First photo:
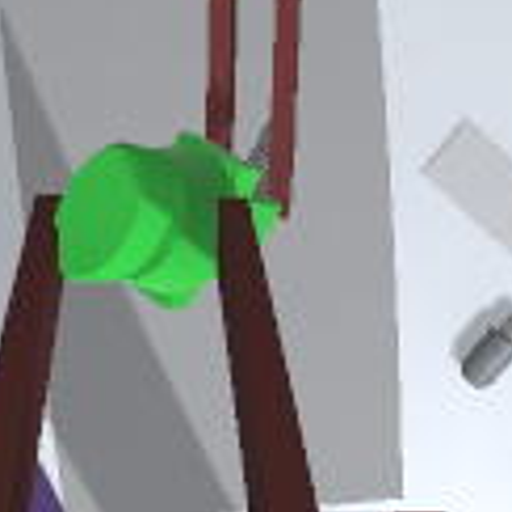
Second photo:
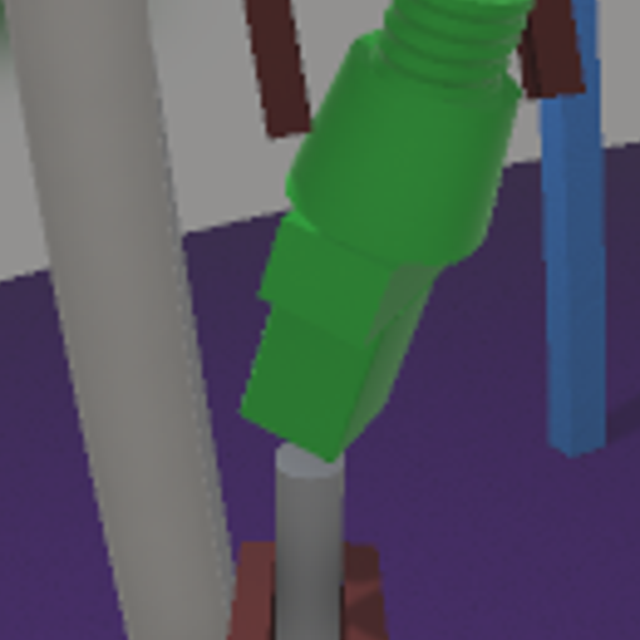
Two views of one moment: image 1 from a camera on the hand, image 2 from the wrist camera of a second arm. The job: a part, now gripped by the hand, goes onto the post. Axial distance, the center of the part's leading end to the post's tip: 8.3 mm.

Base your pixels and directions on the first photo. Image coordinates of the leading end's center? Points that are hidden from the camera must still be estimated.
(234, 226)

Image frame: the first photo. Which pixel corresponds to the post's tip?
(239, 234)

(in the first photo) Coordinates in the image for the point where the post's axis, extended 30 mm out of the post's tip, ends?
(222, 277)

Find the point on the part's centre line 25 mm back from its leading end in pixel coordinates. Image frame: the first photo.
(183, 220)

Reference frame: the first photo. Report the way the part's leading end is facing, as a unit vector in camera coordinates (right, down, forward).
[0.40, 0.02, 0.92]

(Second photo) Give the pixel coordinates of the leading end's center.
(313, 409)

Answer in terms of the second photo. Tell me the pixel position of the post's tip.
(310, 458)

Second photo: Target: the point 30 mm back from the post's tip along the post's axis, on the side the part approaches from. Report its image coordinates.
(313, 228)

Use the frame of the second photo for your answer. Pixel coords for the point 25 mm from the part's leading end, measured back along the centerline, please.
(375, 236)

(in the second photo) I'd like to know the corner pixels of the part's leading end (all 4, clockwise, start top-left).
(236, 414), (297, 357), (385, 404), (331, 466)

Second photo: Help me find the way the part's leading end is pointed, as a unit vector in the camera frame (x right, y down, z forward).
[-0.29, 0.67, 0.68]

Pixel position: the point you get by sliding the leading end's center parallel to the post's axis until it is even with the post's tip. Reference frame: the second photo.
(312, 470)

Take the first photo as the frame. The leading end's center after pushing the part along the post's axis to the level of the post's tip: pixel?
(239, 216)

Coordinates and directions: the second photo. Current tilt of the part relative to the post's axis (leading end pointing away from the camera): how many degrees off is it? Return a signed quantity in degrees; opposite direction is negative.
+14

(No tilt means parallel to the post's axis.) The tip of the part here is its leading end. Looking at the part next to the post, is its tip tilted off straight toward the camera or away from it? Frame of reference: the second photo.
Its tip is tilted off away from the camera.

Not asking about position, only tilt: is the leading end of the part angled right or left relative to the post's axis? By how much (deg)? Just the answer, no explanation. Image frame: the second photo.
15° left

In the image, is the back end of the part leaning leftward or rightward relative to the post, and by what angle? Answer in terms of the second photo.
Rightward, 15°

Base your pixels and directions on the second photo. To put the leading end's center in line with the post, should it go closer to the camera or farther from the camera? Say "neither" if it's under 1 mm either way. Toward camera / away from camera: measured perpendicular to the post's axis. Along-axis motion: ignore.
farther

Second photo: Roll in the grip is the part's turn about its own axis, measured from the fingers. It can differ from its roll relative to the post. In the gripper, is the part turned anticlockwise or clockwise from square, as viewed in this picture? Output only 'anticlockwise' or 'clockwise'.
clockwise

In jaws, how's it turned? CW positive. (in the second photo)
+30°

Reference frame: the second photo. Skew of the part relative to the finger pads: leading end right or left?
left

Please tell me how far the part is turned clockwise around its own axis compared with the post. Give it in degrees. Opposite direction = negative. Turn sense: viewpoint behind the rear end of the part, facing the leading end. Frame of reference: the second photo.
+24

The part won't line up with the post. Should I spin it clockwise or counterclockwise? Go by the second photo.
Spin it 24° counterclockwise.

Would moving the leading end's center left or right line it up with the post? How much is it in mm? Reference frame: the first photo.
0.2 mm right
